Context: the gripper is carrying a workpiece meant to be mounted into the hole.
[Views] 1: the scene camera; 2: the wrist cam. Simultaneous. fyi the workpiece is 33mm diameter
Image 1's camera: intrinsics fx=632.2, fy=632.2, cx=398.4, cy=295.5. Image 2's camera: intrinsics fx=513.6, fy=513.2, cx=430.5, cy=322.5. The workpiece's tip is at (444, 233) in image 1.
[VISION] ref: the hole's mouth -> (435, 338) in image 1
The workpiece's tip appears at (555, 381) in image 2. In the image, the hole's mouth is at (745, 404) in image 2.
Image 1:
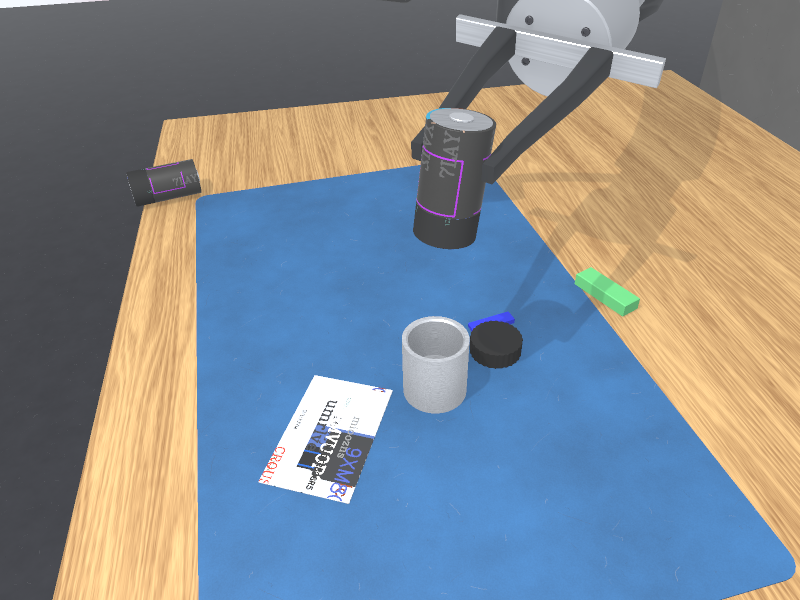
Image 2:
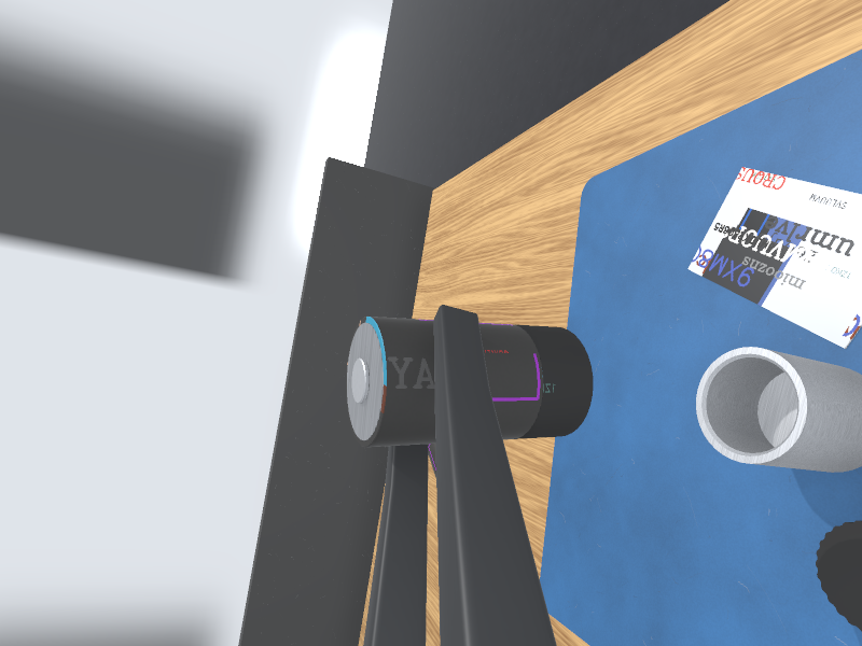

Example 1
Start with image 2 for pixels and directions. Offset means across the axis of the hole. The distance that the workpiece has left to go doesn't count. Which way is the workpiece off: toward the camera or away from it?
Away from the camera, 5 mm.
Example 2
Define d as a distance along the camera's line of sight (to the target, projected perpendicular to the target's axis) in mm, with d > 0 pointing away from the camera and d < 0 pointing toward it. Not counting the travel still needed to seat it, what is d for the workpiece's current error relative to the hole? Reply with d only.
5
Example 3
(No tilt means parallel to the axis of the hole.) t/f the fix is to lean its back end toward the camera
false
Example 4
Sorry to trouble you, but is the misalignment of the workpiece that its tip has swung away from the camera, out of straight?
Yes
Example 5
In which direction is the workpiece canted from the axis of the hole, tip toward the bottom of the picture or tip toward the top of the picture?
up
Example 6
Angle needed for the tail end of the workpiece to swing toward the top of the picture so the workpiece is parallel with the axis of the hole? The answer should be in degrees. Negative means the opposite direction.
+7
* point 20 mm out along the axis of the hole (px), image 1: (435, 312)
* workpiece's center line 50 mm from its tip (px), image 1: (458, 141)
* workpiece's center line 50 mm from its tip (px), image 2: (403, 380)
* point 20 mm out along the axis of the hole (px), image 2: (705, 397)
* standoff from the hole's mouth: 77 mm
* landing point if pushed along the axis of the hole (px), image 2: (732, 409)
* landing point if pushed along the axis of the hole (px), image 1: (441, 342)
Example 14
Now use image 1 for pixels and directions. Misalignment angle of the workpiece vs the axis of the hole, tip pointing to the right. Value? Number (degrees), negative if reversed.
-6
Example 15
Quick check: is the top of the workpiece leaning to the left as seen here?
No.
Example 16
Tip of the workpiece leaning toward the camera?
Yes
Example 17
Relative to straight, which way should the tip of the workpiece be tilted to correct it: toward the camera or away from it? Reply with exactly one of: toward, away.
away
